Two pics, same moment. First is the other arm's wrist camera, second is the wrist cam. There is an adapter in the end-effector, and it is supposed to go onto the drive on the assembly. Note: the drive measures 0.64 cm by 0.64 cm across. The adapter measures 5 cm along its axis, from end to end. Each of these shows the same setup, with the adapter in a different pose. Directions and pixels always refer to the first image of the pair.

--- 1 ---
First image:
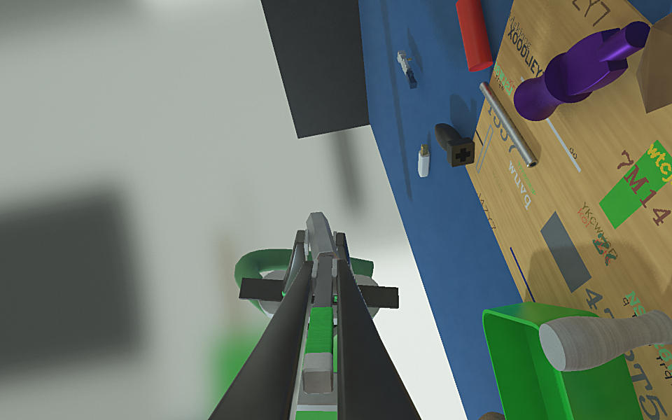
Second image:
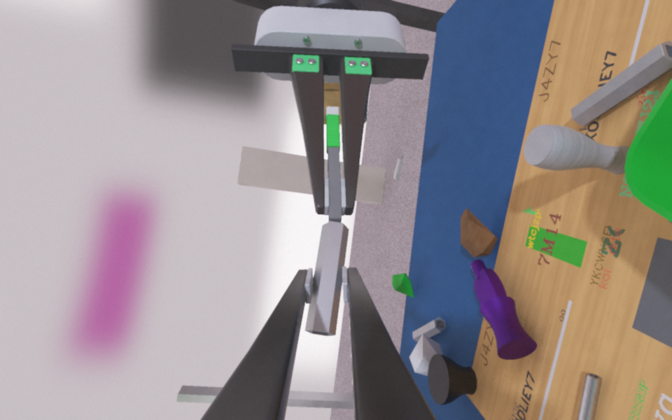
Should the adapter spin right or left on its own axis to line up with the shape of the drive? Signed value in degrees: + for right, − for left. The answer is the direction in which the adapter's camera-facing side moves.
1
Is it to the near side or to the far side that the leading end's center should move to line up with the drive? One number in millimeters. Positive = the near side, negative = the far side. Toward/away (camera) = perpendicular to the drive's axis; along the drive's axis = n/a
1.7
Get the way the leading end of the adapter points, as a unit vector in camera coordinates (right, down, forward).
[0.15, 0.37, -0.92]

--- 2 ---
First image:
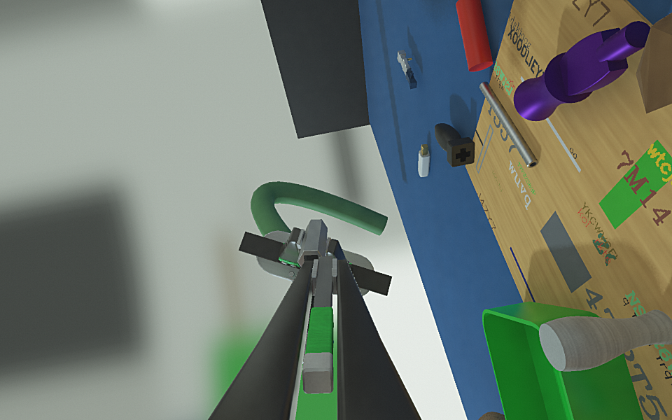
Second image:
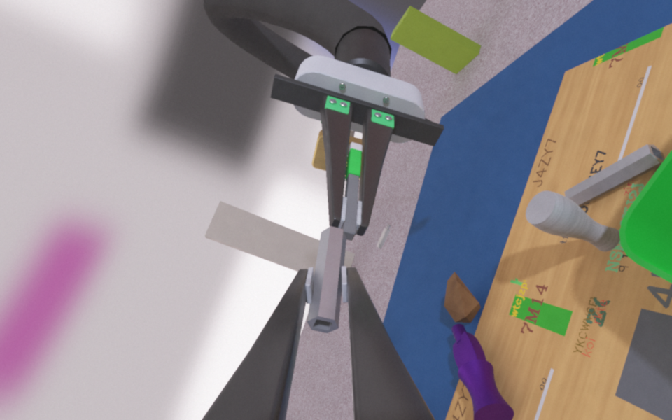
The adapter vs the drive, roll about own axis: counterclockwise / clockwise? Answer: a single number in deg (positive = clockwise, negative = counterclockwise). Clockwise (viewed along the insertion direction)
0
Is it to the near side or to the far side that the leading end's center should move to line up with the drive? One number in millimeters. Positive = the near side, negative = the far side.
1.2
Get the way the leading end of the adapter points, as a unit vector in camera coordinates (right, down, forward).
[0.00, 0.27, -0.96]
